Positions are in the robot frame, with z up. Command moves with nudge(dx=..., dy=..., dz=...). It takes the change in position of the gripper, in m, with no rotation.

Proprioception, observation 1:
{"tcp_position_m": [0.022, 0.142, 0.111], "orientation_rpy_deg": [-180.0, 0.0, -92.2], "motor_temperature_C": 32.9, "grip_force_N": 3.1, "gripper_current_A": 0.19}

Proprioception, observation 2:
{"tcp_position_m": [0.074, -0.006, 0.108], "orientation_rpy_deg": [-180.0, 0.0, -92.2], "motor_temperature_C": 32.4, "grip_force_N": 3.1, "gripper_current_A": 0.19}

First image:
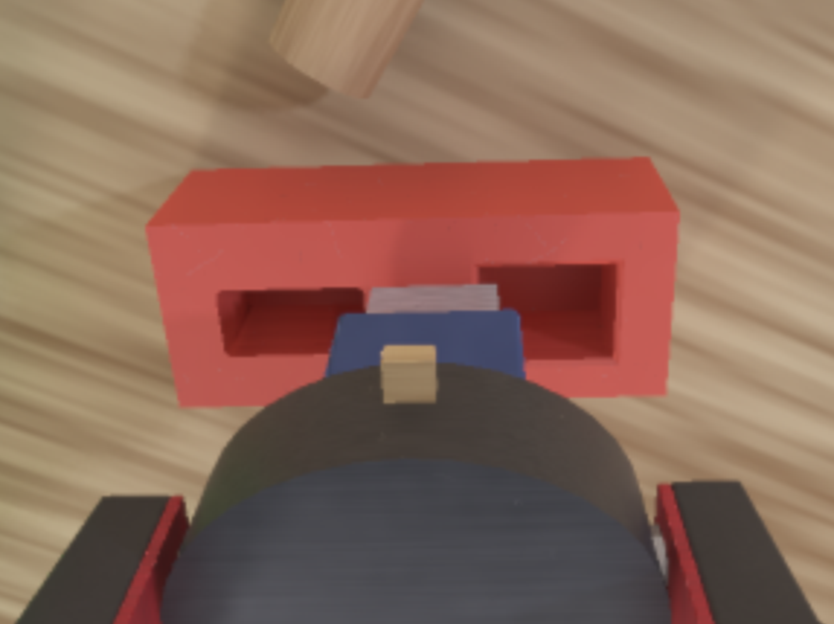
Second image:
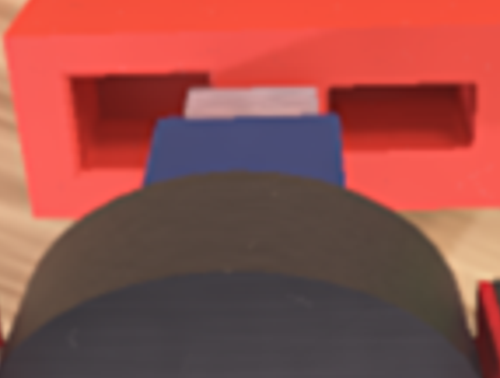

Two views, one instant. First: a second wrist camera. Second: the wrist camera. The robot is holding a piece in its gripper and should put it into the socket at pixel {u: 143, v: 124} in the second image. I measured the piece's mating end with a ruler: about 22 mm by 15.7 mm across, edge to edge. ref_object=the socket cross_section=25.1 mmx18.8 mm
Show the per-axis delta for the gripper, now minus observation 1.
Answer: [0.052, -0.148, -0.003]

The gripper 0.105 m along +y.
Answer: nudge(dx=0.000, dy=0.105, dz=0.000)
